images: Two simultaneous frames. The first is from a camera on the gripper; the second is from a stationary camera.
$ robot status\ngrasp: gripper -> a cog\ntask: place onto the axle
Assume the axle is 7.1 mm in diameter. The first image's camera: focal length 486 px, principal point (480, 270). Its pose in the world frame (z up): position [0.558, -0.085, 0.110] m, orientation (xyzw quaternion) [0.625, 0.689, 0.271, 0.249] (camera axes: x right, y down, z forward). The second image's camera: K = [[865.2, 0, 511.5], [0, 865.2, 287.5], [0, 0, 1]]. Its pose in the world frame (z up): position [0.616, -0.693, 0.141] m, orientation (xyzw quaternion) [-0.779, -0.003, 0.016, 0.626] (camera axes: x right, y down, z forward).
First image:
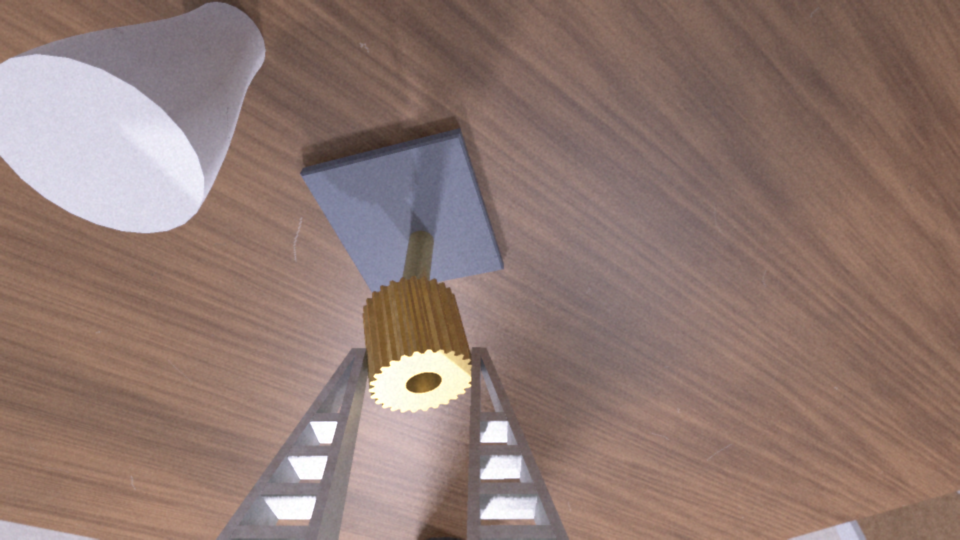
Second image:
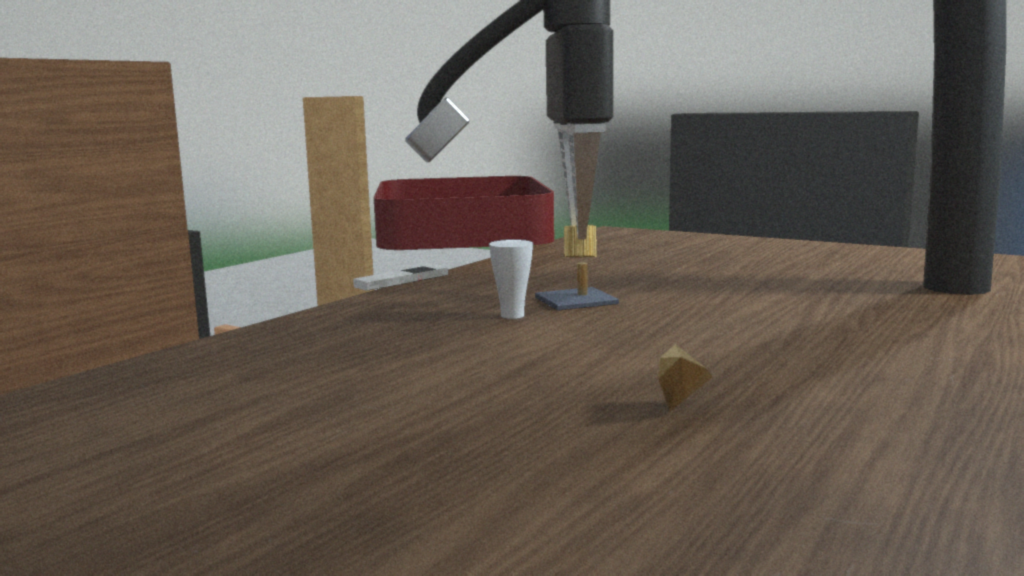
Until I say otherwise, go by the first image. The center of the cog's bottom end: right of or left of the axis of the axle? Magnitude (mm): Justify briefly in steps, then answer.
Leading end at (410, 309), axle at (413, 298)
Gap along the axis ≈ 5.0 mm
Pushed straight on, it lands at (412, 294)
Its miss has a component of 1.3 px left
Scale that way ≈ 4.05 px/mm
Offset = 1.3 / 4.05 = 0.3 mm
So: Left, 0.3 mm
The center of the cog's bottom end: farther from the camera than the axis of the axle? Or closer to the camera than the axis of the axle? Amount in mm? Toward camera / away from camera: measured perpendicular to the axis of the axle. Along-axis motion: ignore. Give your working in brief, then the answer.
The first image: leading end at (410, 309), axle at (413, 298)
The second image: leading end at (580, 256), axle at (582, 263)
Let g be the gap along the axis, d the offset away from the first image's camera, and s the offset to the right in the first image
s ≈ -0.3 mm
In the first image it looks 2.8 mm out along the axis: 0.73 g + 0.68 d = 2.8
In the second image it looks -1.2 mm across the axis (right is positive): 1.0 d + 0.04 s = -1.2
Solving: g = 4.9 mm, d = -1.2 mm
So: Closer, 1.2 mm
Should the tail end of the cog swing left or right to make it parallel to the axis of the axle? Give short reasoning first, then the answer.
Leading end at (410, 309)
20 mm back along its center line: (423, 379)
If it were straight, that would be at (399, 379)
The difference has a component of 23.0 px right
At about 4.76 px/mm, that's 23.0 / 4.76 = 4.8 mm
Its tail end leans asin(4.8 / 20) = 14° that way, so its leading end points left
So: Left
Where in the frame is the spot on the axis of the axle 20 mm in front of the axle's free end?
(403, 364)
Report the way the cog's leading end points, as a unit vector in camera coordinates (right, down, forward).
[-0.24, -0.69, 0.69]
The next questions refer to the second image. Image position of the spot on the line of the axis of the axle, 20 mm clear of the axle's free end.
(582, 235)
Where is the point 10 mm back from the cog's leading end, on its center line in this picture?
(580, 242)
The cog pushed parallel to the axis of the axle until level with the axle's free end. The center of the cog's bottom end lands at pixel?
(580, 263)
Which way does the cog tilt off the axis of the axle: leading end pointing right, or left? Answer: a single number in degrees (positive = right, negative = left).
0
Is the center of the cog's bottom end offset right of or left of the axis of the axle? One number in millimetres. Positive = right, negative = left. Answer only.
-1.2
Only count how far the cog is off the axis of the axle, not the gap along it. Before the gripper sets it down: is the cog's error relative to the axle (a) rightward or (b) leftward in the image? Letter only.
b
